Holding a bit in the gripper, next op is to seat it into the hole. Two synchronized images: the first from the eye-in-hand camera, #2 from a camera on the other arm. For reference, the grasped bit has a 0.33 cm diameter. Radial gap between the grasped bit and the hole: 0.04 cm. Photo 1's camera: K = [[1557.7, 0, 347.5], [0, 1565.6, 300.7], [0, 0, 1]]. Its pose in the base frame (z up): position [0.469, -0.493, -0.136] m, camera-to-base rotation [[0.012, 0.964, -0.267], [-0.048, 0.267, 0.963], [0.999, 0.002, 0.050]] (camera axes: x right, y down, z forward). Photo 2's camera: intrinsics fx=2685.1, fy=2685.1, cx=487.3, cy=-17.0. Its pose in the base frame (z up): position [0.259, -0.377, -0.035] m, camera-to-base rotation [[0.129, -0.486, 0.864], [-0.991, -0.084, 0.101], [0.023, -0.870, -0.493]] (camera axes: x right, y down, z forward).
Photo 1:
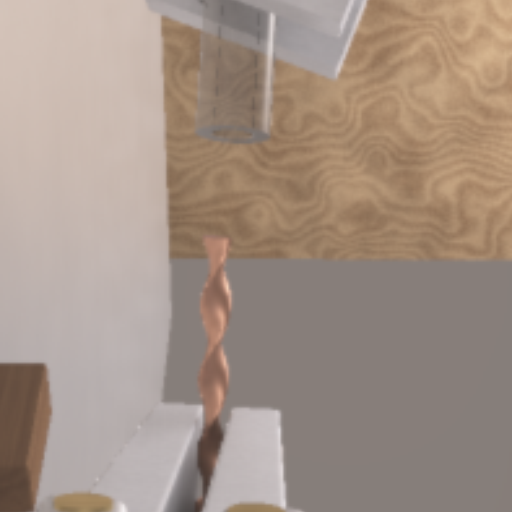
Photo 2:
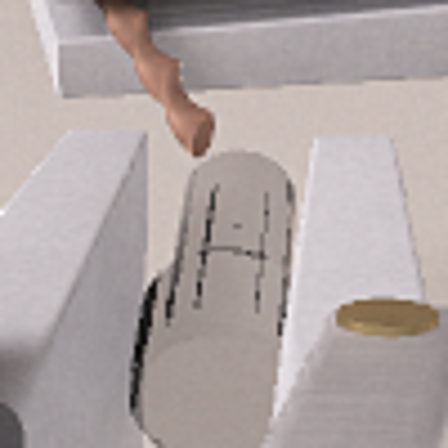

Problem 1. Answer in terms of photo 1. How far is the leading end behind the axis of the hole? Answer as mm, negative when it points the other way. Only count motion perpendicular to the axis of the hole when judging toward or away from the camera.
3.4
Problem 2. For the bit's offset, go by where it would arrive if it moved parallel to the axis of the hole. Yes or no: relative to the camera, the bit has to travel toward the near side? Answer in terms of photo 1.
Yes
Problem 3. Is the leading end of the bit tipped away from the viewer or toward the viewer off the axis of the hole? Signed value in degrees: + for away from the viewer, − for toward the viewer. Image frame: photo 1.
-22
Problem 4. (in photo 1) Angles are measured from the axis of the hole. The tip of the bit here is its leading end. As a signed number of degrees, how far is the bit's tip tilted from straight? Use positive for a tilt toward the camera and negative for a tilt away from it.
+22°
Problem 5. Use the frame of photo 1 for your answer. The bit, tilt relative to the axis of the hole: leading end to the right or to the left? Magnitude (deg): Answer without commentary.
2° left
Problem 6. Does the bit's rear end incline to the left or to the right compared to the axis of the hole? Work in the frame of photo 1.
Right
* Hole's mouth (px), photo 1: (232, 134)
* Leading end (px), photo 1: (217, 237)
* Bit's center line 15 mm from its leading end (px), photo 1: (213, 375)
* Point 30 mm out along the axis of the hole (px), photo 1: (214, 428)
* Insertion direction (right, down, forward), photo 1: [0.05, -0.99, 0.13]
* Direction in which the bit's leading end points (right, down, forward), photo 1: [0.05, -0.97, -0.25]
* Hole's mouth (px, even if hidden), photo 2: (240, 198)
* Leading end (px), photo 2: (202, 138)
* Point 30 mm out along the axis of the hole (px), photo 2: (264, 3)
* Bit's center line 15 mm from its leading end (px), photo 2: (143, 45)
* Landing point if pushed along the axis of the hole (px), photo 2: (191, 211)
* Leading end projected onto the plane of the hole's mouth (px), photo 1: (223, 141)
